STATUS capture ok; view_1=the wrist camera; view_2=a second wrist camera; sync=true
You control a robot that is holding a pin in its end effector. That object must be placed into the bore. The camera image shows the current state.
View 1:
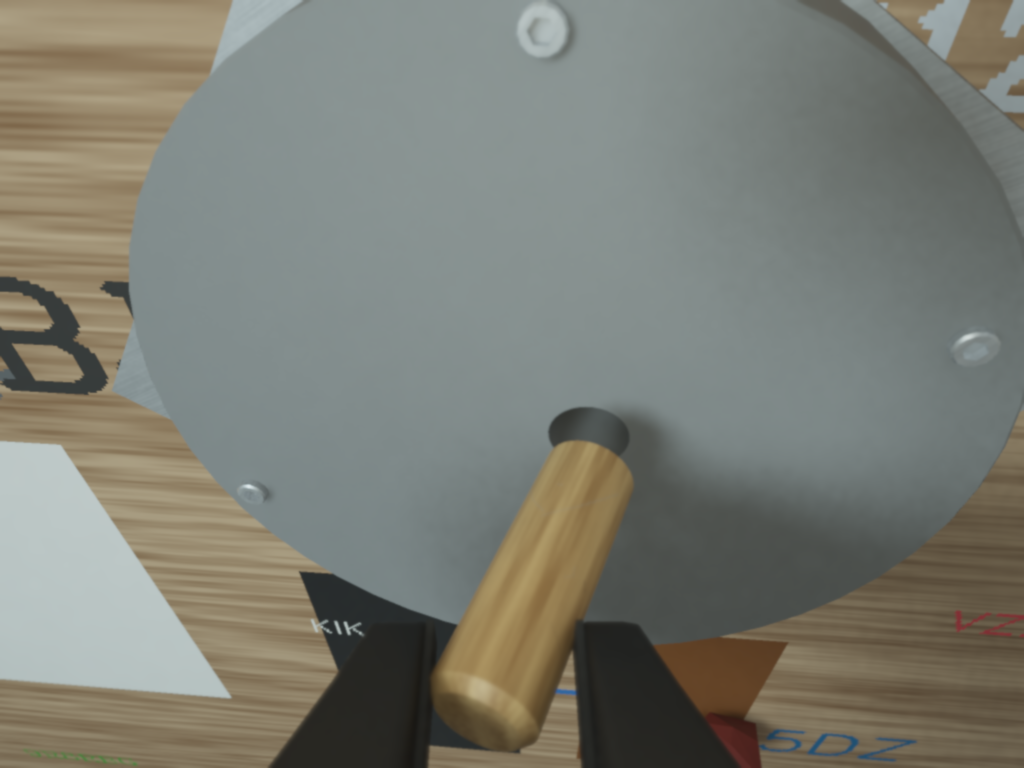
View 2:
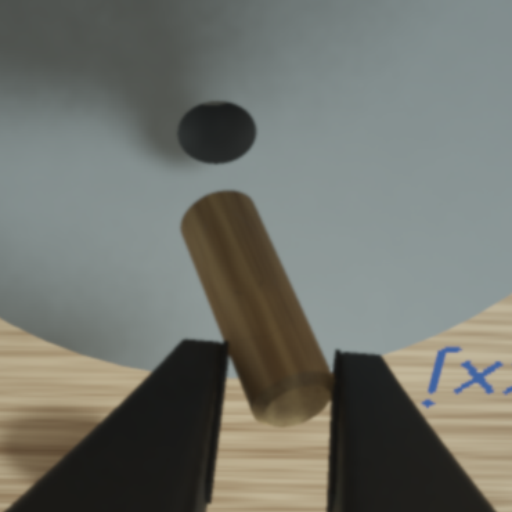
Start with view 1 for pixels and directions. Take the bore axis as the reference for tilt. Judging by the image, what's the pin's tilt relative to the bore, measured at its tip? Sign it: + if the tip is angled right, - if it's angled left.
14°
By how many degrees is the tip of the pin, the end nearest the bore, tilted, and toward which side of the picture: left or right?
14° to the right
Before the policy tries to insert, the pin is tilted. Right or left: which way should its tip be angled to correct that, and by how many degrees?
Left, 14 degrees
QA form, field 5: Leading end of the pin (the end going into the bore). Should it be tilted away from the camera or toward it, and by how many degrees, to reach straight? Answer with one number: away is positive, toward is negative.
-3°
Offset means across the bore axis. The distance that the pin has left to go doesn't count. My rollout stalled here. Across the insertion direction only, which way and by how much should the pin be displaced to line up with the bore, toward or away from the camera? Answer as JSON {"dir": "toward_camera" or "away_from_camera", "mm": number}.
{"dir": "away_from_camera", "mm": 6.3}
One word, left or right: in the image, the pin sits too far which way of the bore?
right
